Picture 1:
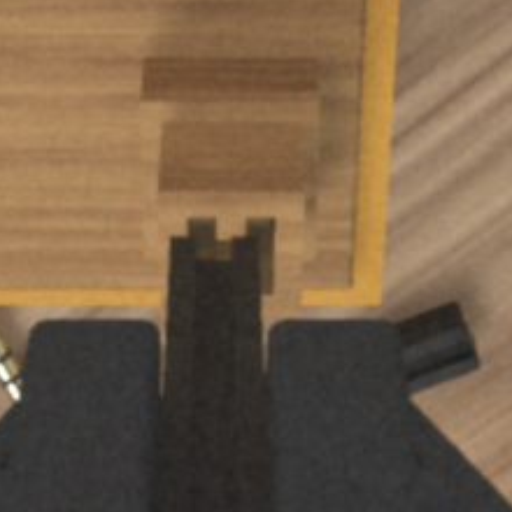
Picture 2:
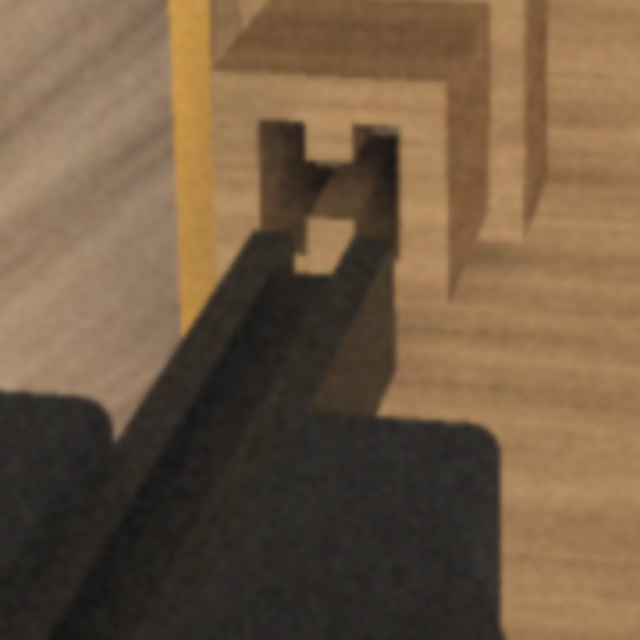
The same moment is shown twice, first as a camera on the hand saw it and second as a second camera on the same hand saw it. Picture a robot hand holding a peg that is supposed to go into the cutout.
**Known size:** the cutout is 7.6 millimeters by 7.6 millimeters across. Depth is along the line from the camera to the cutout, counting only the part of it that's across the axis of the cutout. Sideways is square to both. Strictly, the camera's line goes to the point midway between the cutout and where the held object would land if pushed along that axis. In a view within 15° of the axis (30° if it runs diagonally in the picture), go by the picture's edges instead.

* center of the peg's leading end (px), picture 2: (326, 297)
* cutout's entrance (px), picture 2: (329, 190)
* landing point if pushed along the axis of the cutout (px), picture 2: (357, 240)
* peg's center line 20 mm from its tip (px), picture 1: (214, 403)
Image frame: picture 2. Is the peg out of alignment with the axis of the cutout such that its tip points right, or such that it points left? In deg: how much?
0°
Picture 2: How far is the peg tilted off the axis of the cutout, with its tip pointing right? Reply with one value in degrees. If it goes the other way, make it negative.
0
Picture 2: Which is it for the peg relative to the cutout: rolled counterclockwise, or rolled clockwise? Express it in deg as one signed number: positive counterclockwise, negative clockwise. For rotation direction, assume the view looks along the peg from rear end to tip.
0
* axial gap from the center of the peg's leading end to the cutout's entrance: 7.8 mm
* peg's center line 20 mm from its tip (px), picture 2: (229, 475)
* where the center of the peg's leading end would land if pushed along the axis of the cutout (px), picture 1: (214, 228)
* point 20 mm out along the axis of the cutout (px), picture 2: (238, 342)
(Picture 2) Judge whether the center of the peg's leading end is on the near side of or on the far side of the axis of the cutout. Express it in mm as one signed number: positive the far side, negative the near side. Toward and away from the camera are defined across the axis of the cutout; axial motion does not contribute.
+1.7
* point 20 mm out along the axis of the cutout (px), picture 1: (233, 378)
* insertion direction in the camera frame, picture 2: [0.15, -0.31, 0.94]
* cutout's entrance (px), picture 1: (231, 257)
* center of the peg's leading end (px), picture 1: (214, 271)
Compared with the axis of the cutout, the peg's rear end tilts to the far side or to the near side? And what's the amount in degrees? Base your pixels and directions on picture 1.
0°
